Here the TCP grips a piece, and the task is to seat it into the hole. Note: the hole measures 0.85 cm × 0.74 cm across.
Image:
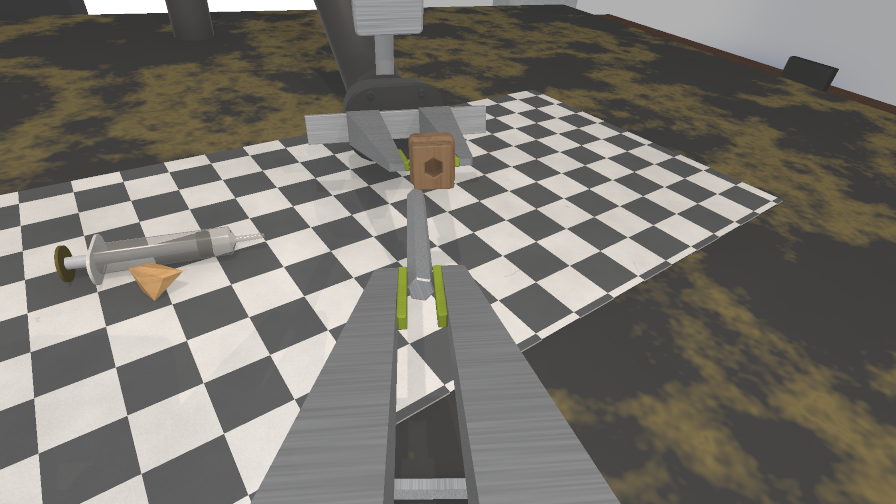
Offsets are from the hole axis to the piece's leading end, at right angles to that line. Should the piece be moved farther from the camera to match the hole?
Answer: No
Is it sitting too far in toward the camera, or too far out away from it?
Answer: Too far out away from it
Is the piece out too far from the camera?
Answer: Yes
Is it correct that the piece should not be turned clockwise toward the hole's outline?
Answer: No
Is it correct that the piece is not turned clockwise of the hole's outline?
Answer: Yes
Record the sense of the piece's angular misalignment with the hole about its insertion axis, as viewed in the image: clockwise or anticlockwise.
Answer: anticlockwise
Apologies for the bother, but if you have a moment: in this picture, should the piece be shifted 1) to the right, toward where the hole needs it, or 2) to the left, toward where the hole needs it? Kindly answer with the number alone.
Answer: 1
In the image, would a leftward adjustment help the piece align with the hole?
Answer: No
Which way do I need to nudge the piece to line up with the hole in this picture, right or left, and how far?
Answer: Right, 9.0 mm
